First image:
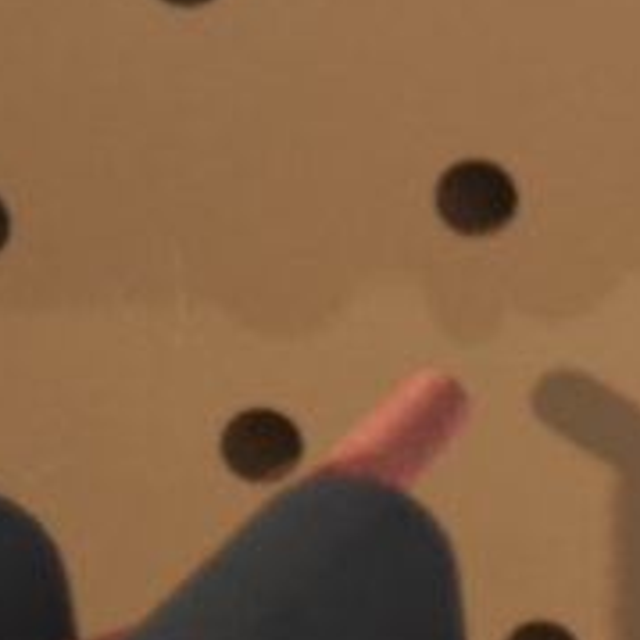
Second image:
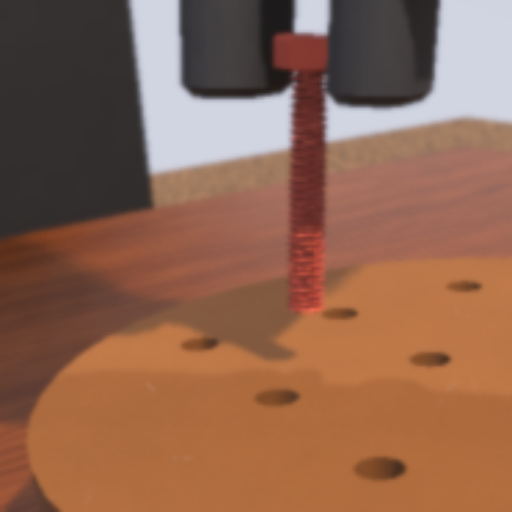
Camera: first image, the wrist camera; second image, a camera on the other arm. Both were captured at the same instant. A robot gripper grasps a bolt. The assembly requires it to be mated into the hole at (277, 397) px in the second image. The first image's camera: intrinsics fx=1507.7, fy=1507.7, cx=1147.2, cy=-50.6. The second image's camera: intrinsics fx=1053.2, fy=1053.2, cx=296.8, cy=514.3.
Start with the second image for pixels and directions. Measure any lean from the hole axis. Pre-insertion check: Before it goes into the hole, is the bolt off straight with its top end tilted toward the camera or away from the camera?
Its top end is tilted 2° away from the camera.
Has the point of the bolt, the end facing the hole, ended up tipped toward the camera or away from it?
Toward the camera
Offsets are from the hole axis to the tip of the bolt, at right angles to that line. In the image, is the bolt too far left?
No
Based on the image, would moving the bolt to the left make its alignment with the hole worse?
No
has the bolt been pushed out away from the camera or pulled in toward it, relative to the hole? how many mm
pushed out away from the camera, 10.6 mm
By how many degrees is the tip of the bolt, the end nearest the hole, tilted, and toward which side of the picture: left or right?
4° to the left
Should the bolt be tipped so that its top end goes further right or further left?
left
